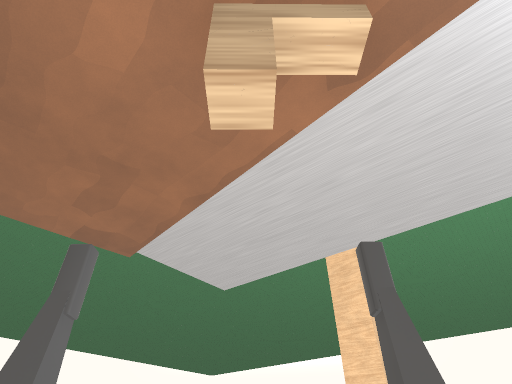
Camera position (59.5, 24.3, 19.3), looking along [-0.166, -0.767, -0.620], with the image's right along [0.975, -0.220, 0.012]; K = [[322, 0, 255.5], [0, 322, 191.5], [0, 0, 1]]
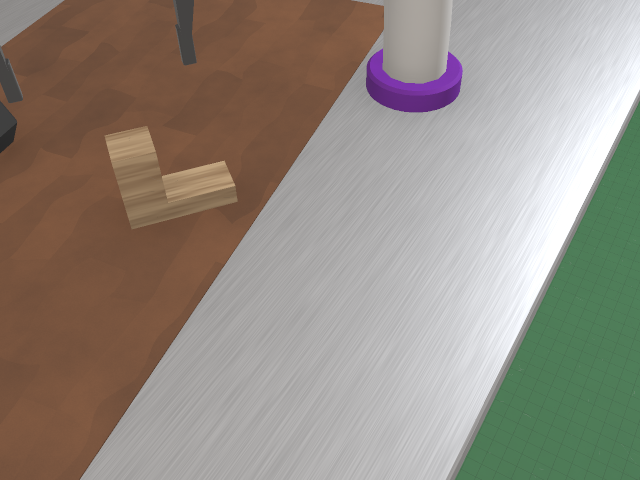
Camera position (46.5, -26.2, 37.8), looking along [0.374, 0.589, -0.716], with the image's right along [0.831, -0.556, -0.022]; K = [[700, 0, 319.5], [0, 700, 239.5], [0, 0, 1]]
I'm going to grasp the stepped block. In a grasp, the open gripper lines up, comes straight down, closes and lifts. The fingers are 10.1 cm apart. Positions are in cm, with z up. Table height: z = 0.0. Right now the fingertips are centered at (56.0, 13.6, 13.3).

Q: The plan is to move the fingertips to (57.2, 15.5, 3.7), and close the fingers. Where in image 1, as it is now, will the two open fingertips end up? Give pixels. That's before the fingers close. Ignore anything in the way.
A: (149, 64) and (342, 64)

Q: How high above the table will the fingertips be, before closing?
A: 3.7 cm

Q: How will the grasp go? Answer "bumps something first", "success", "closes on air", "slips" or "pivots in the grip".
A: success

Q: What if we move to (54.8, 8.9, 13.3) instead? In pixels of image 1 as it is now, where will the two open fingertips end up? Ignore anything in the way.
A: (131, 294) and (331, 292)

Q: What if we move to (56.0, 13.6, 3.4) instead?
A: (147, 95) and (322, 94)

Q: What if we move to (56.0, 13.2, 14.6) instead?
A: (93, 285) and (364, 282)

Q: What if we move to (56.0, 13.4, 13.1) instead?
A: (100, 246) and (356, 244)
